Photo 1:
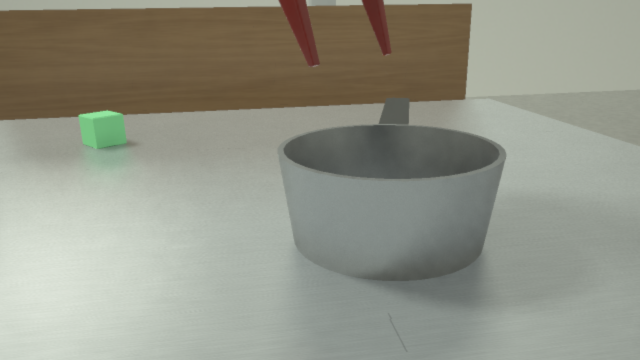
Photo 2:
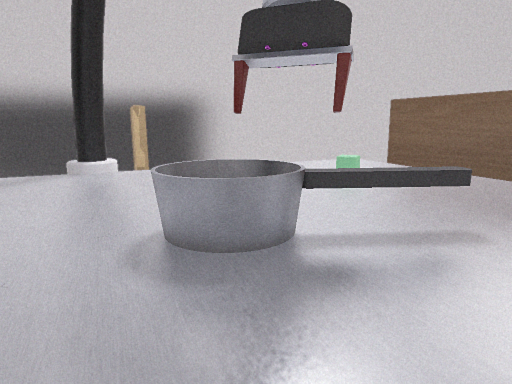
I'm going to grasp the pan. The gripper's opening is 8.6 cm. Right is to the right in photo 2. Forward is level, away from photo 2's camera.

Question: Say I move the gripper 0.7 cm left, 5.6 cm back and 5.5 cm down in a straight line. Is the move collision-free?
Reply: Yes.
